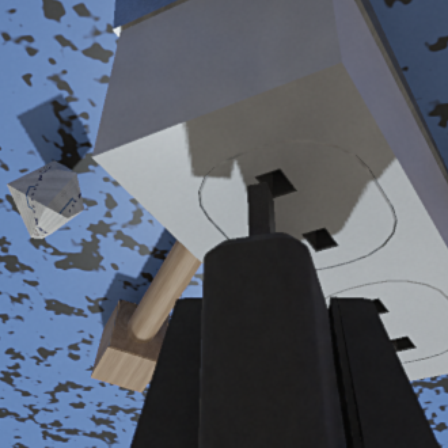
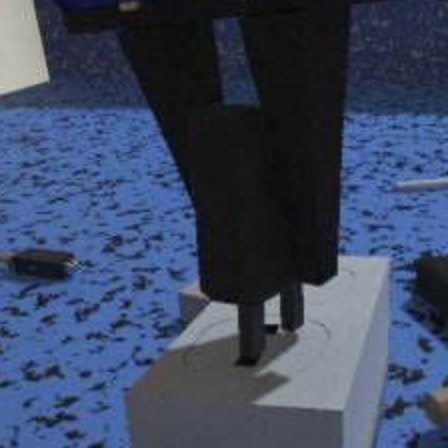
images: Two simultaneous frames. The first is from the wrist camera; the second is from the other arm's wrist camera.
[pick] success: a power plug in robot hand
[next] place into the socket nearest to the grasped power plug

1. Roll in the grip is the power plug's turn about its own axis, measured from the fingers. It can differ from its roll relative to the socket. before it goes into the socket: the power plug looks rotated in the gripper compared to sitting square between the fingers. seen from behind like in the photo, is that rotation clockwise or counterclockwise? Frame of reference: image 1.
counterclockwise
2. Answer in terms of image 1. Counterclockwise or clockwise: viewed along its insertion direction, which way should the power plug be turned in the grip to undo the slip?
It should be turned clockwise in the grip.
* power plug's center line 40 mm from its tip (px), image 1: (283, 427)
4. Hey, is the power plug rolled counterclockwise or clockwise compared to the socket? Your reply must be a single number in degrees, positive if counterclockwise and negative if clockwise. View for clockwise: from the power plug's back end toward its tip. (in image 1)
-15
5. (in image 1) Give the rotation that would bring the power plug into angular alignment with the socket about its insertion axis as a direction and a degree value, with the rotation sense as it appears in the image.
anticlockwise 15 deg
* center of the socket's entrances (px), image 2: (258, 343)
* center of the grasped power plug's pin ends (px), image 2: (273, 340)
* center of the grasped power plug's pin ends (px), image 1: (271, 221)
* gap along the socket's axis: 2.4 mm
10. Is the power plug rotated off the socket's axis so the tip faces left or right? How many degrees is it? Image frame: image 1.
left, 1 degree
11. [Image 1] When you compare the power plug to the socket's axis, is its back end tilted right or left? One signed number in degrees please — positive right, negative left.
+1
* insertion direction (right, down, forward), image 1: [0.02, -0.70, 0.71]
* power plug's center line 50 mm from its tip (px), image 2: (267, 144)
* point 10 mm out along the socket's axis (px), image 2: (257, 308)
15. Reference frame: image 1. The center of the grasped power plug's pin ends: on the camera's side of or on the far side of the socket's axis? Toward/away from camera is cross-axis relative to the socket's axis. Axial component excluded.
camera's side
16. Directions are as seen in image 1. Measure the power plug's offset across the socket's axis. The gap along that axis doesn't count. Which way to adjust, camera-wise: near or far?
Far.
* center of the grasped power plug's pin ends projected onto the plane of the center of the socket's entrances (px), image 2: (274, 349)
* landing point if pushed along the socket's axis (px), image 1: (271, 212)
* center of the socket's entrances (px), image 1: (299, 213)
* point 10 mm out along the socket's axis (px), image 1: (302, 254)
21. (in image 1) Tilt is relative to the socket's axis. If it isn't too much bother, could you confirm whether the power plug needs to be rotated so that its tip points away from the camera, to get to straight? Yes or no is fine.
Yes
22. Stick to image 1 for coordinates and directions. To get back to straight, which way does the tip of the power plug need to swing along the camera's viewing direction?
Away from the camera
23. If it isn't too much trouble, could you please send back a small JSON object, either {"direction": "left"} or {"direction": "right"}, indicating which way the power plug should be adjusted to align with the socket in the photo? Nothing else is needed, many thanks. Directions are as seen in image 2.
{"direction": "left"}
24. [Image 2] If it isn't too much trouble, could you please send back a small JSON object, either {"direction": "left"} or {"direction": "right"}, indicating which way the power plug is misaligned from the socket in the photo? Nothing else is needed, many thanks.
{"direction": "right"}
